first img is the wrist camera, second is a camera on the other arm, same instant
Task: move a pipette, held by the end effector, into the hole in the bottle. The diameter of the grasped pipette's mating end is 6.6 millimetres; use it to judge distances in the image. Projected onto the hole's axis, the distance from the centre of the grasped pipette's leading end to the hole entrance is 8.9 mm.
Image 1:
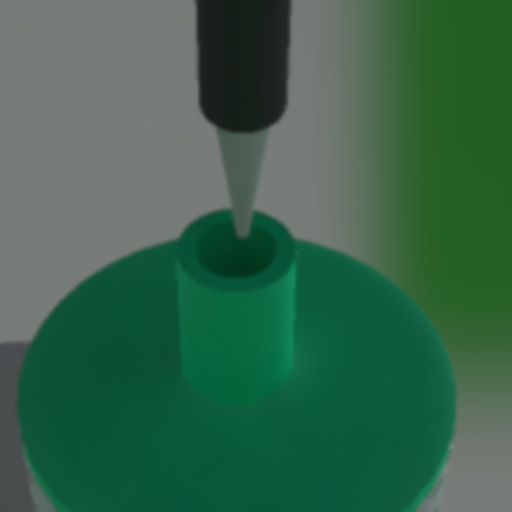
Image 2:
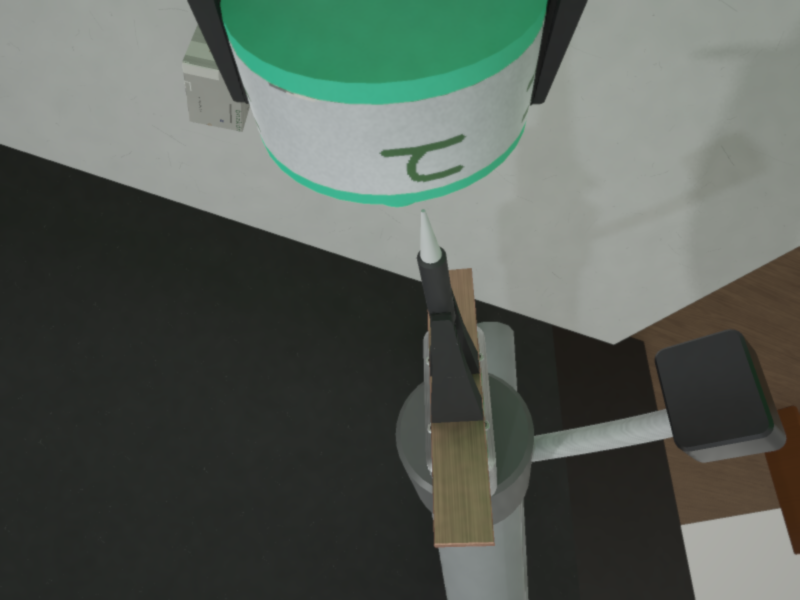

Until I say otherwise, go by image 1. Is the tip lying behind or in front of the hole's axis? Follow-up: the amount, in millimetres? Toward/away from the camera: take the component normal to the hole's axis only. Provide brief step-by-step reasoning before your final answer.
Image 1: tip at (242, 233), hole at (236, 249)
Image 2: tip at (423, 210), hole at (398, 186)
Let g be the gap along the axis, d the offset away from image 1's camera, and s the offset to the right in image 1
s ≈ 0.8 mm
In image 1 it looks 1.8 mm out along the axis: 0.72 g + 0.69 d = 1.8
In image 2 it looks 6.5 mm across the axis (right is positive): -1.0 d - 0.09 s = 6.5
Solving: g = 8.8 mm, d = -6.6 mm
Answer: In front, 6.6 mm
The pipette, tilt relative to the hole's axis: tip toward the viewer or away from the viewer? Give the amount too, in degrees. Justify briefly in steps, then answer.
Tip at (242, 233)
30 mm back along its center line: (243, 37)
If it were straight, that would be at (242, 16)
The difference has a component of 19.5 px toward the viewer
At about 5.98 px/mm, that's 19.5 / 5.98 = 3.3 mm
Its tail end leans asin(3.3 / 30) = 6° that way, so its tip points away from the viewer
Answer: Away, 6 degrees
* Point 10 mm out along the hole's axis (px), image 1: (235, 188)
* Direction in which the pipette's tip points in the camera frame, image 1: [-0.01, 0.55, 0.84]
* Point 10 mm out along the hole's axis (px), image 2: (400, 211)
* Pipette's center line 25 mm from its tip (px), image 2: (432, 263)
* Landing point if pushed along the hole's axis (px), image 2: (422, 188)
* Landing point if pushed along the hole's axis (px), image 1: (242, 286)
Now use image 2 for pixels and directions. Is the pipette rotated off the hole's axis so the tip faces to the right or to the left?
Left
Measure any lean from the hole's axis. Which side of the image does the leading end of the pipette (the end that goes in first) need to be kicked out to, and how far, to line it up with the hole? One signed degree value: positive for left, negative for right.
-6°
